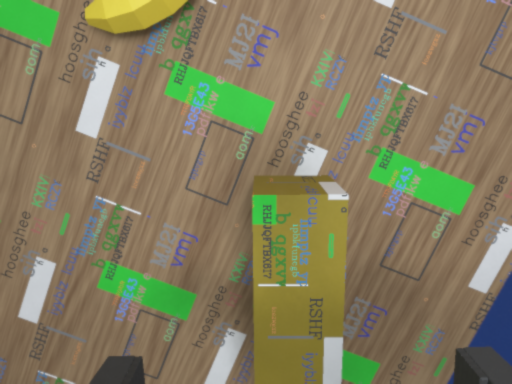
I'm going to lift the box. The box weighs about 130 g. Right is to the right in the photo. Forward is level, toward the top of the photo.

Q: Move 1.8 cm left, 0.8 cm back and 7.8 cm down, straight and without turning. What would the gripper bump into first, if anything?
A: Nothing
